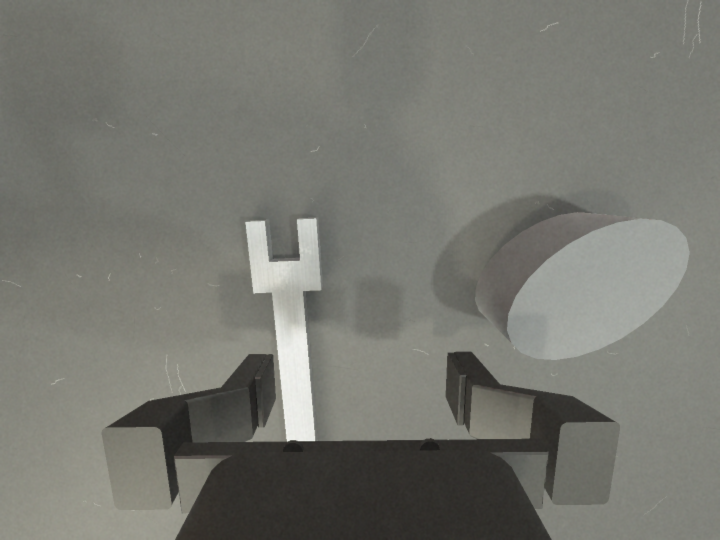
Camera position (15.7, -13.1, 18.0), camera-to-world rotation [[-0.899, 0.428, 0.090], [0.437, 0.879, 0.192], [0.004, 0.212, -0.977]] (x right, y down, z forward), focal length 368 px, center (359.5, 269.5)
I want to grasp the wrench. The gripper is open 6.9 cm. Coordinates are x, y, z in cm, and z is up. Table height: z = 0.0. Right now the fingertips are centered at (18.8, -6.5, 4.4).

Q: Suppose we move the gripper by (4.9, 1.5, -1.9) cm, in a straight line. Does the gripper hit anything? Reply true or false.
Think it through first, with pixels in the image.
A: Path of the gripper's tip: (360, 375) to (280, 423)
Height above the table: 4.4 cm to 2.5 cm
Nothing is in the way.
Answer: false

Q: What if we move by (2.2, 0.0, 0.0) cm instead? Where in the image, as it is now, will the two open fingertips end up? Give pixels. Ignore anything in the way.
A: (227, 398) and (396, 396)

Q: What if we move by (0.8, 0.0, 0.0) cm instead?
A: (256, 384) and (427, 382)
